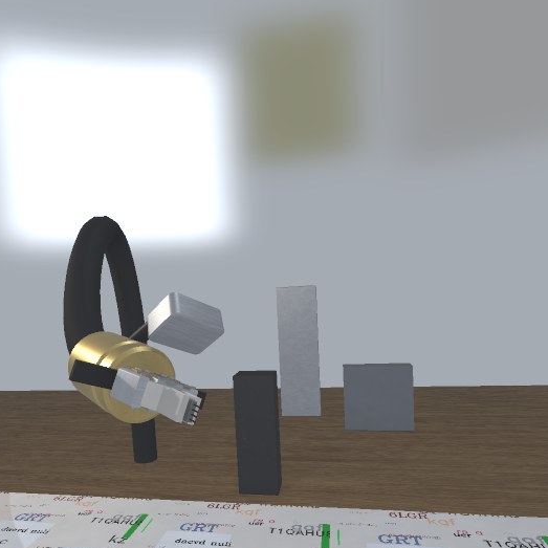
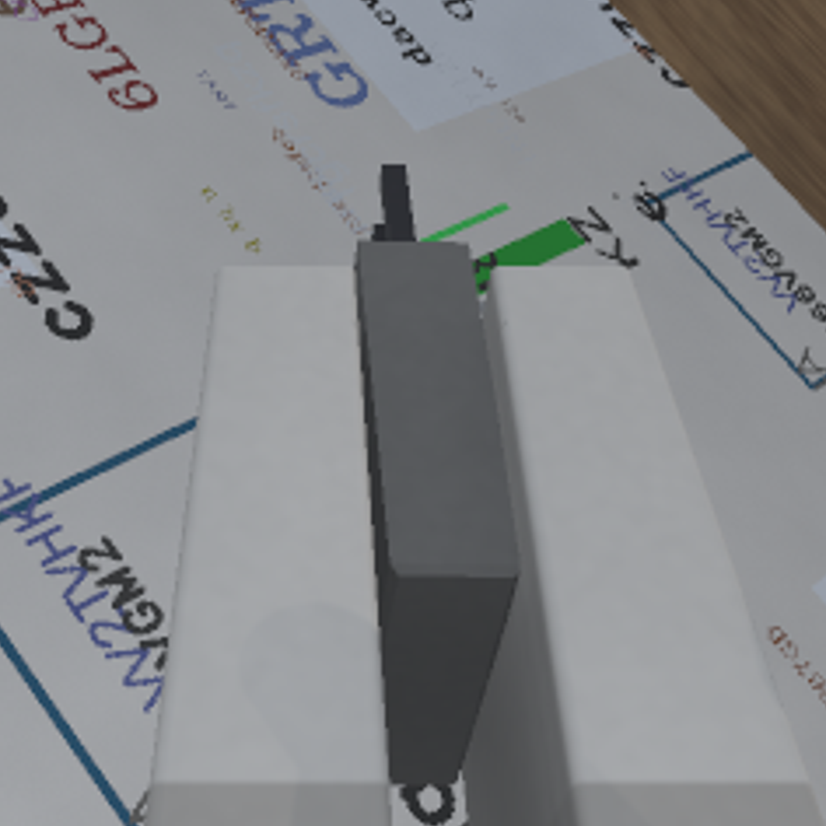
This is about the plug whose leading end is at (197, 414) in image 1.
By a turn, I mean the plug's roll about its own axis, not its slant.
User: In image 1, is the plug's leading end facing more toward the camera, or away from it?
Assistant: Toward
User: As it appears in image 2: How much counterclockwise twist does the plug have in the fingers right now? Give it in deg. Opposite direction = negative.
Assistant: -2
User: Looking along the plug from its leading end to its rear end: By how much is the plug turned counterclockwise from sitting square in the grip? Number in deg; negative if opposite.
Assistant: 2
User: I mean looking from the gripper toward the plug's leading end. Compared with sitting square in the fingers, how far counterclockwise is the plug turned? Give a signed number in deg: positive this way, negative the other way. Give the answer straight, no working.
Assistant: -2
